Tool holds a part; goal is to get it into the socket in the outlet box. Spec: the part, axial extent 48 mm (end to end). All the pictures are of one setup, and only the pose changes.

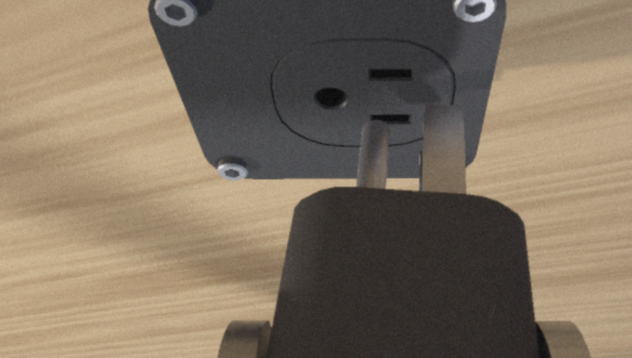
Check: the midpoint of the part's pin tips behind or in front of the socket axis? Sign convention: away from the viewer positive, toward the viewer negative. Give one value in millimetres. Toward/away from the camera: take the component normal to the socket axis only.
-1

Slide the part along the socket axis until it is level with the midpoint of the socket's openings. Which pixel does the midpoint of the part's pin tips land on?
(408, 94)

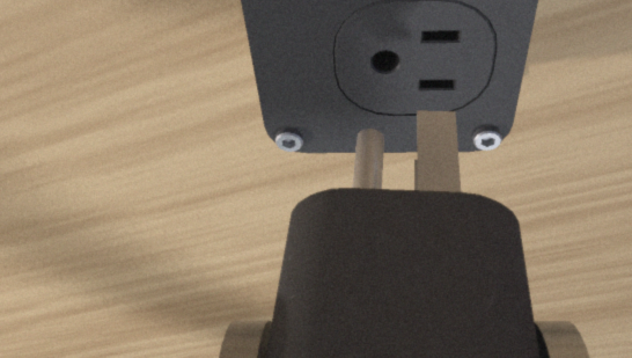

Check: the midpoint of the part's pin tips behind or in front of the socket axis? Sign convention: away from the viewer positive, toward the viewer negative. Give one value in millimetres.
-2

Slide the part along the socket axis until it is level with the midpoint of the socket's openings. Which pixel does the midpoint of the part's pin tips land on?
(399, 56)

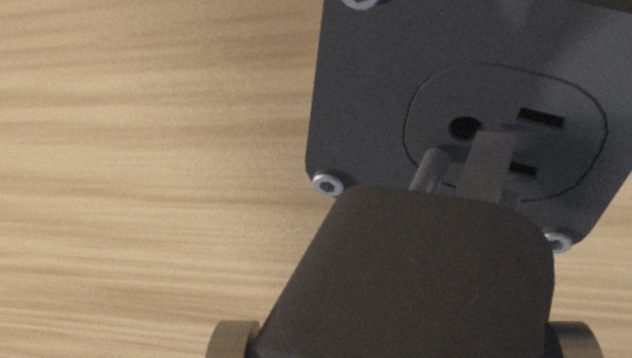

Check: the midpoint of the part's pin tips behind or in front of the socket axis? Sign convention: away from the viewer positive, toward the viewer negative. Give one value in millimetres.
4

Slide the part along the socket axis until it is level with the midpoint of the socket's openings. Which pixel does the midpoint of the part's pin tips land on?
(471, 151)

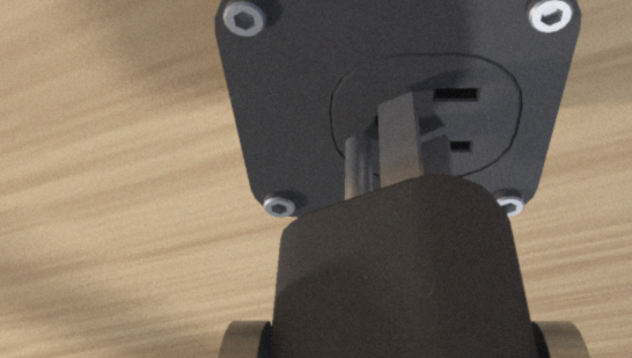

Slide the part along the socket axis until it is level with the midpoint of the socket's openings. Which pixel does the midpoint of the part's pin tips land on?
(387, 122)

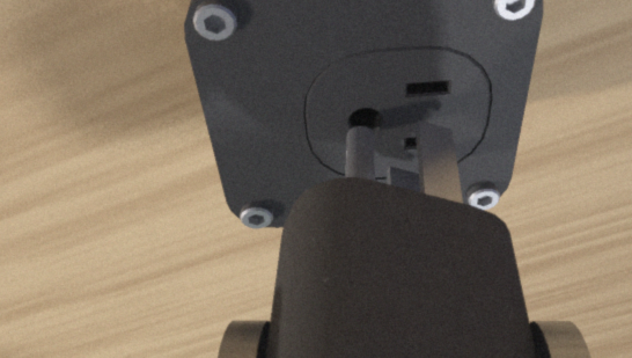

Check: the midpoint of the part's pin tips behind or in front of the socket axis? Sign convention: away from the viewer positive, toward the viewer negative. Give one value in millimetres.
3

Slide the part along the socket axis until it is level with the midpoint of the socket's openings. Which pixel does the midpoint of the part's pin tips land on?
(389, 131)

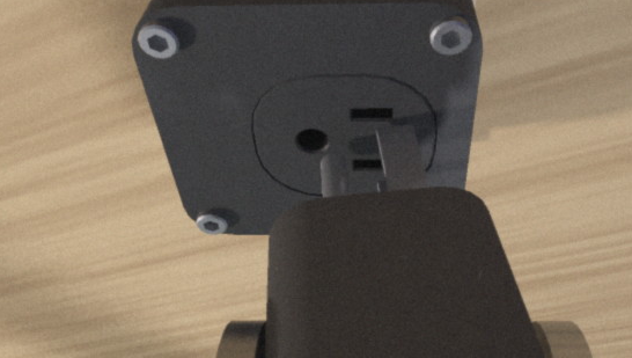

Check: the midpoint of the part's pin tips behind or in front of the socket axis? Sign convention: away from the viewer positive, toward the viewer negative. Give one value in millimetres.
2

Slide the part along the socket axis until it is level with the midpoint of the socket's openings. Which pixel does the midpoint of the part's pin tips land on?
(366, 150)
